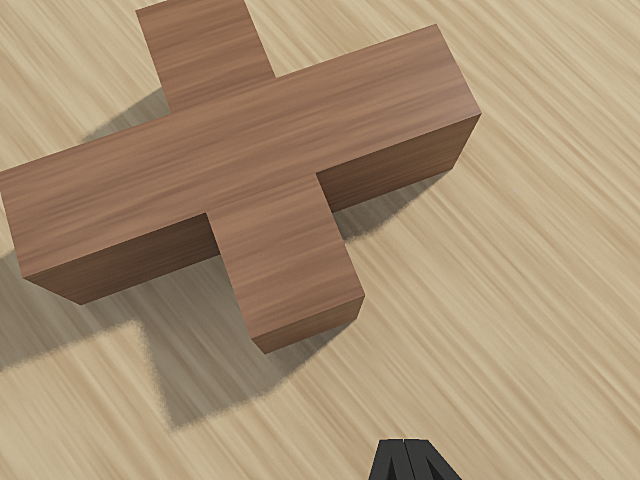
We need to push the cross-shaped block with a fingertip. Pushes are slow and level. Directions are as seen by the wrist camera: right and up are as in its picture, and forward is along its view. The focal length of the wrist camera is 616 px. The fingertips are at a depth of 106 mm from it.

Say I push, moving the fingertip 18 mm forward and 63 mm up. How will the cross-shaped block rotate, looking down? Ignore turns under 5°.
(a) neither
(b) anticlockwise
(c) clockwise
b

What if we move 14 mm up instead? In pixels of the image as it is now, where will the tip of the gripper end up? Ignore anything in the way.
(403, 372)
